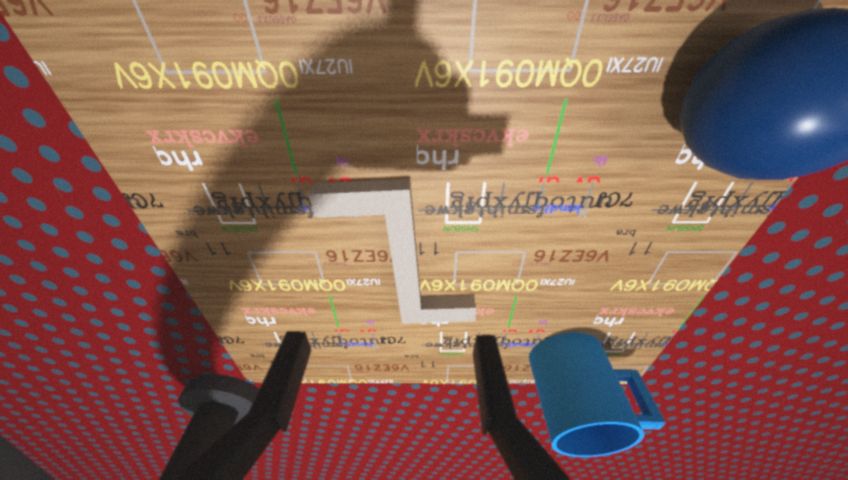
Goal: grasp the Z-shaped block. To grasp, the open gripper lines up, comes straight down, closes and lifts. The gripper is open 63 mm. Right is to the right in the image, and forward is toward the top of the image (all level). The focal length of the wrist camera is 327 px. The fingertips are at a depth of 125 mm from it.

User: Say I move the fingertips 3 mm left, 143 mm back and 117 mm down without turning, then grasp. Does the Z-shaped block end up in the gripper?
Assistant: No.
